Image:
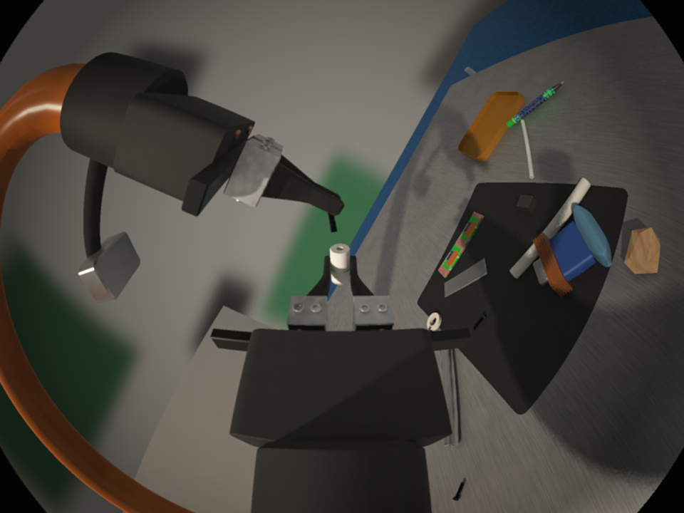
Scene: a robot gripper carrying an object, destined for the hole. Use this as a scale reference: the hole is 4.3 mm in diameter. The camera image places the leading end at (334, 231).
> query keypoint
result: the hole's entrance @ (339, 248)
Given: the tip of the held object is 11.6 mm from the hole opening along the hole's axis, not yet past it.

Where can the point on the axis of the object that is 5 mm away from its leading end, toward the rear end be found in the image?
(332, 223)
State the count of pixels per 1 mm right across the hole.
1.7
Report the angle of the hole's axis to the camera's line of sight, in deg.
58°
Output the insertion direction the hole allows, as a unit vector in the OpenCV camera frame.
[0.02, 0.83, 0.55]
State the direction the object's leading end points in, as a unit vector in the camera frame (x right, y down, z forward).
[0.18, 0.95, 0.26]
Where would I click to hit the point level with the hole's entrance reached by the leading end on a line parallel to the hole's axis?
(334, 249)
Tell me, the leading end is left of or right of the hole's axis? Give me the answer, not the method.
Left
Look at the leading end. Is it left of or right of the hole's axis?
Left
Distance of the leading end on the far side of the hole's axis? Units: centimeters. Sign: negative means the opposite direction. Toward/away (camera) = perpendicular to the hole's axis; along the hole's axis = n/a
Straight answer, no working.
-0.1
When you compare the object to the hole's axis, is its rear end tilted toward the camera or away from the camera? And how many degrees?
Unclear from this view: somewhere between 8° away and 36° away. I'd look again from closer, or from another side.
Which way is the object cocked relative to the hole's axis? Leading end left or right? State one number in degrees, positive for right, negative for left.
8
